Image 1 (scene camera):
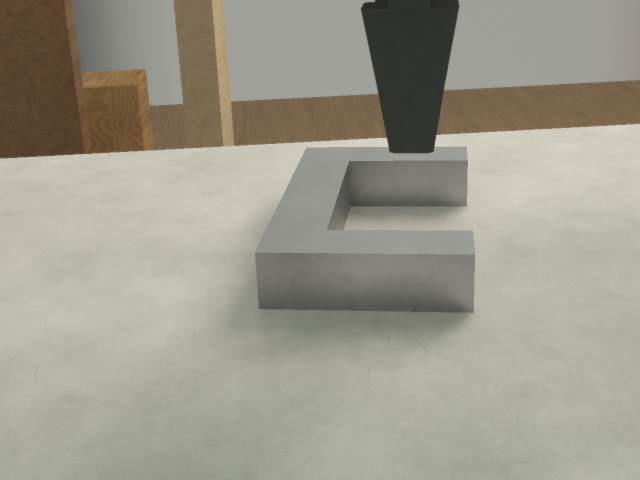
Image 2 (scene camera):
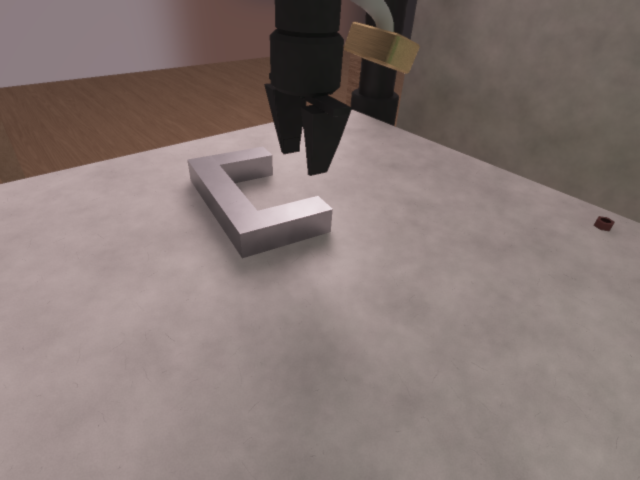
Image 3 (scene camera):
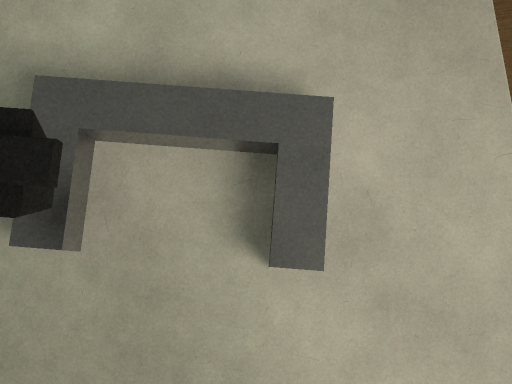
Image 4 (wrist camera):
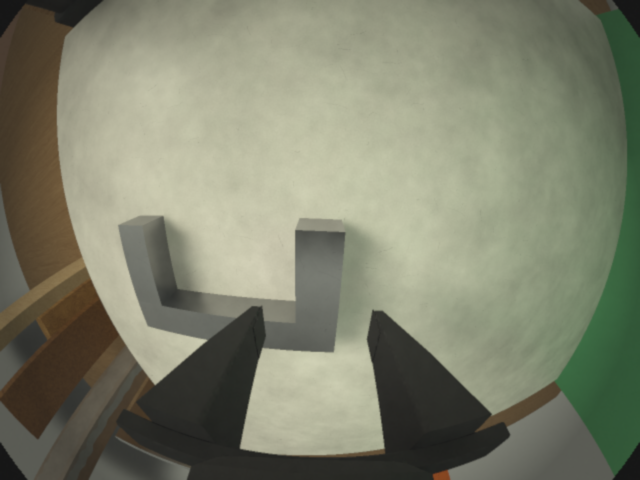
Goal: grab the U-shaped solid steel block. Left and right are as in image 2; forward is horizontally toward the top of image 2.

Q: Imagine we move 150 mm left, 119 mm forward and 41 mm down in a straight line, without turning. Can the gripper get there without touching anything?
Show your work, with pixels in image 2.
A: Path of the gripper's tip: [303, 162] to [179, 145]
Height above the table: 75 mm to 34 mm
Nothing is in the way.
Answer: Yes.
